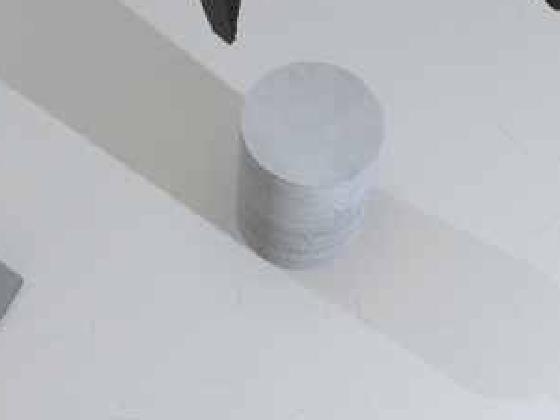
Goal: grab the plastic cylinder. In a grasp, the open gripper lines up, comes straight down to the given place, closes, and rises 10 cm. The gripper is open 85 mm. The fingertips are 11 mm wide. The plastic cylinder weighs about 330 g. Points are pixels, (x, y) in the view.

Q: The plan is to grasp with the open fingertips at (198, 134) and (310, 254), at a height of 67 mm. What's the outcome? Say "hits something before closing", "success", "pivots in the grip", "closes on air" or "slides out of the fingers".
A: slides out of the fingers
